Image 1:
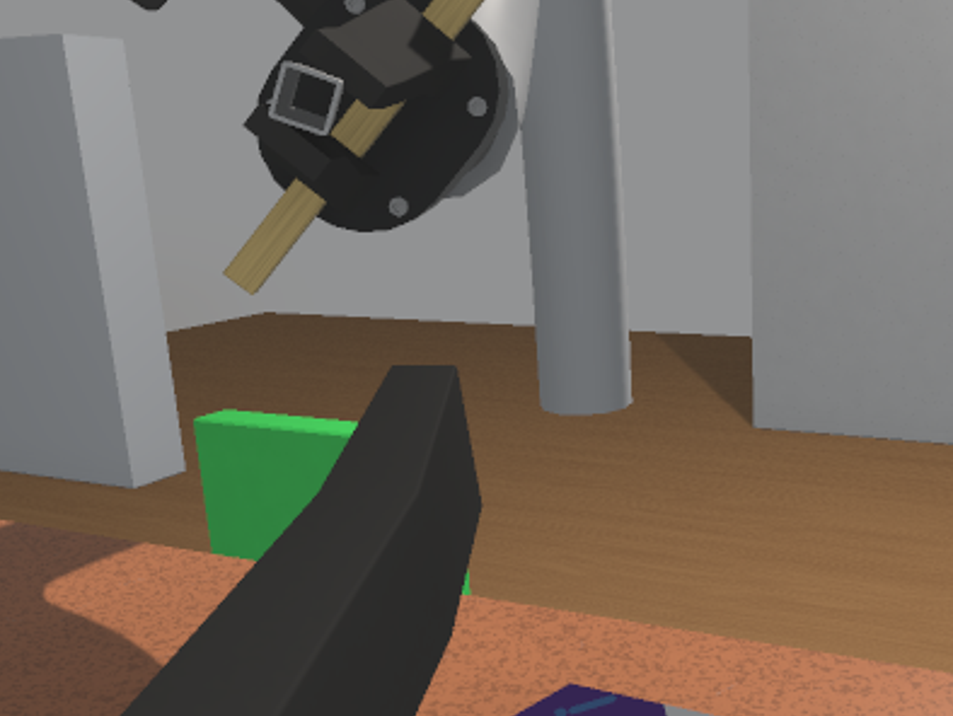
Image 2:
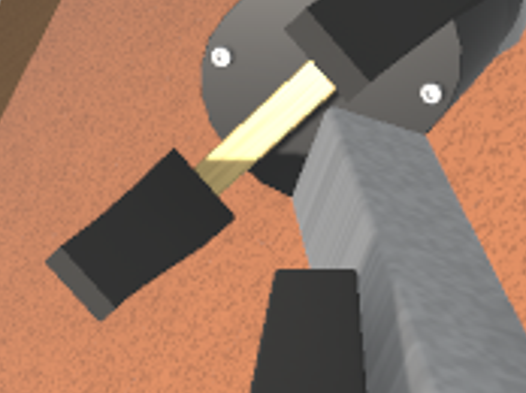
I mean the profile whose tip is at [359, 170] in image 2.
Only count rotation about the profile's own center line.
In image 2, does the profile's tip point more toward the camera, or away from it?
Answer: away
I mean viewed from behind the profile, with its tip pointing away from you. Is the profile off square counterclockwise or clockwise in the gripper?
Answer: clockwise
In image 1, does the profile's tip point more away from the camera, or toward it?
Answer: toward
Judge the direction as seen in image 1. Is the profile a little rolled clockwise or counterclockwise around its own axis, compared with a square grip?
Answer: counterclockwise
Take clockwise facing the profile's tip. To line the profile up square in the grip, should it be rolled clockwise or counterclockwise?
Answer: clockwise
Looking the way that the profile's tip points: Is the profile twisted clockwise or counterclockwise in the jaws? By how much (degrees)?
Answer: clockwise, 20°
